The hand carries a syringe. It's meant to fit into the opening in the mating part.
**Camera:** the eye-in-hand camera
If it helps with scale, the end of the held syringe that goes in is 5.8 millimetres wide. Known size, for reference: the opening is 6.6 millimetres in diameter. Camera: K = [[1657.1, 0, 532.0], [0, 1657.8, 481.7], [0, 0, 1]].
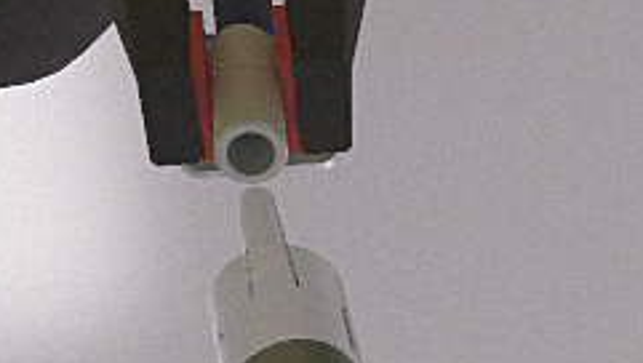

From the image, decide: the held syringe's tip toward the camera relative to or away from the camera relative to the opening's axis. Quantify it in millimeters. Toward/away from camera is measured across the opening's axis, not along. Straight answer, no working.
toward, 2 mm
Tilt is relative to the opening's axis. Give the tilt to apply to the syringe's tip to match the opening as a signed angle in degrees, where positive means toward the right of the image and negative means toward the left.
+4°
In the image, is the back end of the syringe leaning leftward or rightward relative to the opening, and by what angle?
Rightward, 4°
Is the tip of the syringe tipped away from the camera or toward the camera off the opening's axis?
toward
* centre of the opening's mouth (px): (251, 154)
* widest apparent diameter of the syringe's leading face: 38 px
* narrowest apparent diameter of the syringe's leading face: 31 px
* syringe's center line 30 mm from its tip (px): (288, 351)
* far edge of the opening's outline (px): (253, 176)
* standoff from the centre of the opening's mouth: 16 mm
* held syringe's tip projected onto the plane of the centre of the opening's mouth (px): (250, 141)
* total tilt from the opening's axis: 5 degrees
